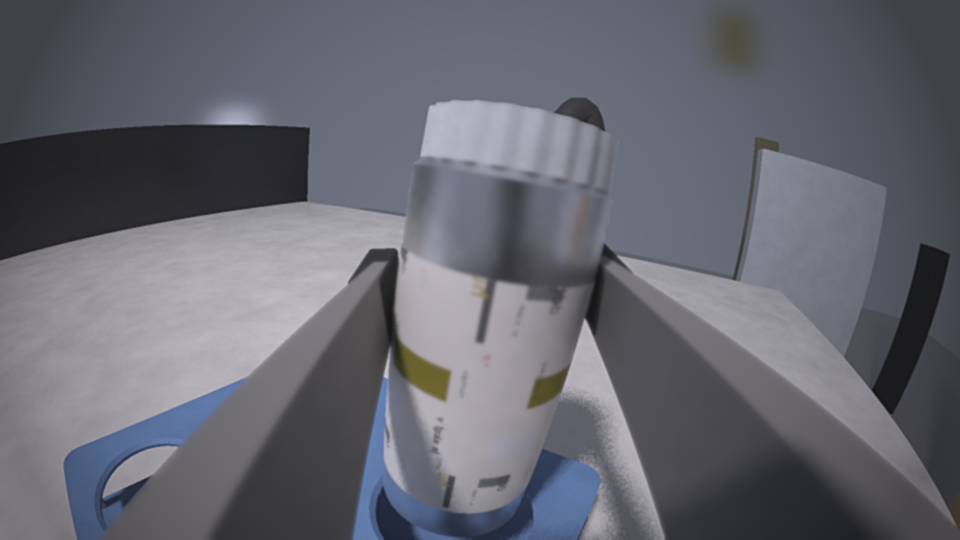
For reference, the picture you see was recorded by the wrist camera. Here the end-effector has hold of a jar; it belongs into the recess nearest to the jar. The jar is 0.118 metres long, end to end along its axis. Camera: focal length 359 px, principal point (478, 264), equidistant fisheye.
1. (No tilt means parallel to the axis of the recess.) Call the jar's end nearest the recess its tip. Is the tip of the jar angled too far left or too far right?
Too far left

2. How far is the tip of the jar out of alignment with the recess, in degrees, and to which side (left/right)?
5 degrees, left

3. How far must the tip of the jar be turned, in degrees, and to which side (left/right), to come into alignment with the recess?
5 degrees, right

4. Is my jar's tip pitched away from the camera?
No.

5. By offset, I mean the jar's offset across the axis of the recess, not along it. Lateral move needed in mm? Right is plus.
1 mm

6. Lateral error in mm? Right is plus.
-1 mm

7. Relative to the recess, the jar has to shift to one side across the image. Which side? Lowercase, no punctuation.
right

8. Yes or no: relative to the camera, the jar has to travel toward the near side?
Yes

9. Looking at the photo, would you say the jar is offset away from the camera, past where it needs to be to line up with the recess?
Yes

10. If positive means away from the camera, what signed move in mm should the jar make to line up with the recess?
-6 mm
